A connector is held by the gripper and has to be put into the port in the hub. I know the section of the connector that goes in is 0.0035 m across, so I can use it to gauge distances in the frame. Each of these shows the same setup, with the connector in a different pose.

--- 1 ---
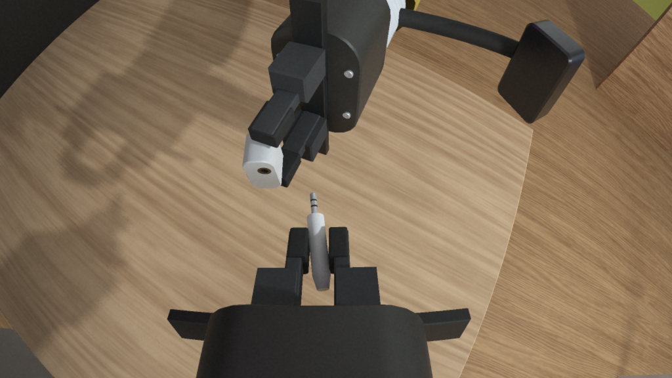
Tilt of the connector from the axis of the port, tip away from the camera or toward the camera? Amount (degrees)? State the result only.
8 degrees away
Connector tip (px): (312, 193)

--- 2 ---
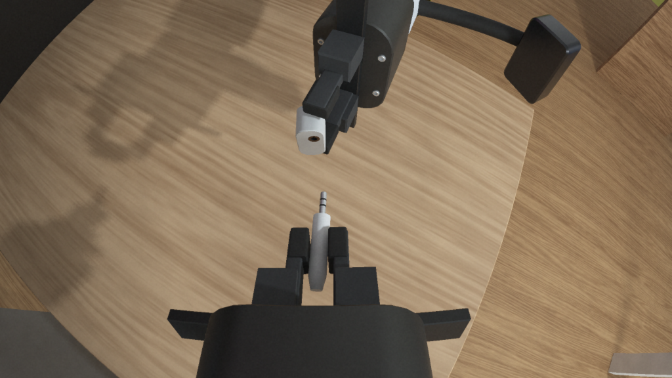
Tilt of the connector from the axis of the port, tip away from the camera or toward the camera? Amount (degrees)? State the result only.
8 degrees away
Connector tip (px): (323, 192)

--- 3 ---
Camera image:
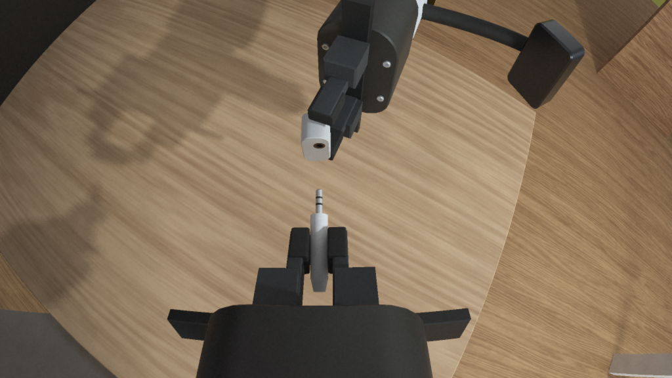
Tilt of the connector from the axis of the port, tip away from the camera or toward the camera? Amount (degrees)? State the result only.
0 degrees
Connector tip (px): (319, 189)

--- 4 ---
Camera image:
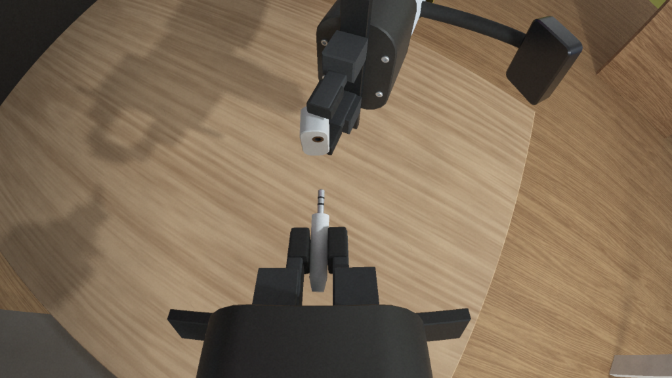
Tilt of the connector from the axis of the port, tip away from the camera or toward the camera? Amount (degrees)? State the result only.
0 degrees
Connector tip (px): (321, 189)

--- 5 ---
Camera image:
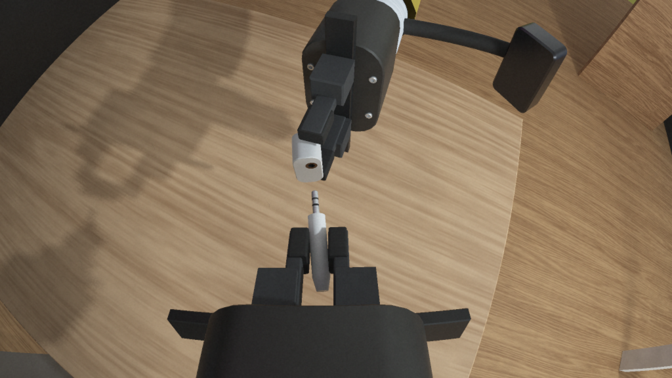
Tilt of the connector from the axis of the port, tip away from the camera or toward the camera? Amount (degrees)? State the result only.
0 degrees
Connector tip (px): (314, 191)
